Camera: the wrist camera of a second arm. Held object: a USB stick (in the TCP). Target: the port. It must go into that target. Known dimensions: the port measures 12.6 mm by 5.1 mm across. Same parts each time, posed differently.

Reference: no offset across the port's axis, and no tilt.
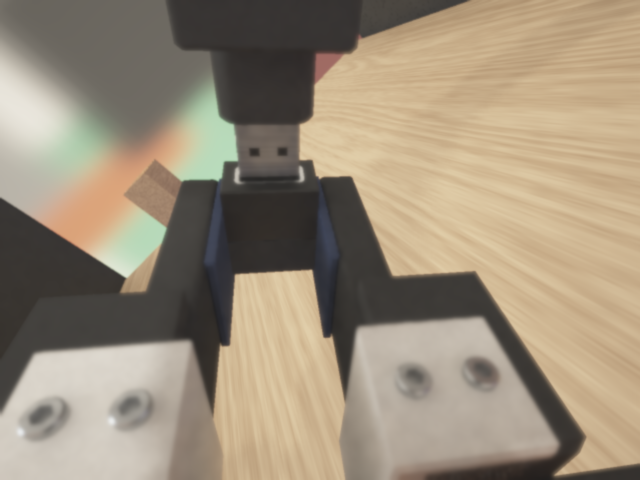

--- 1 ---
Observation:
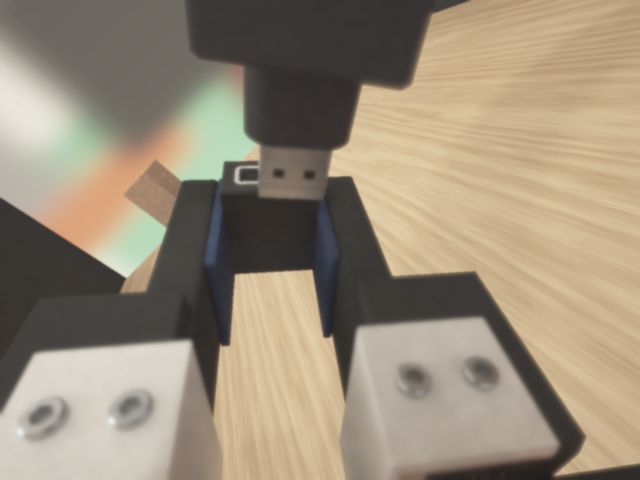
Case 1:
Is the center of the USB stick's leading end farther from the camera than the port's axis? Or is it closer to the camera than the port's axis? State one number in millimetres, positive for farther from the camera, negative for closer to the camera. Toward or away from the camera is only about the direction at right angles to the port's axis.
-9.0

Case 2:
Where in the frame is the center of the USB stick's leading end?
(290, 191)

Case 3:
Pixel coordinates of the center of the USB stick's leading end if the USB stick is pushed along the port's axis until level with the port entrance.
(290, 200)

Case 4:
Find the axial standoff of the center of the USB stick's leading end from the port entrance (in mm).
2.1
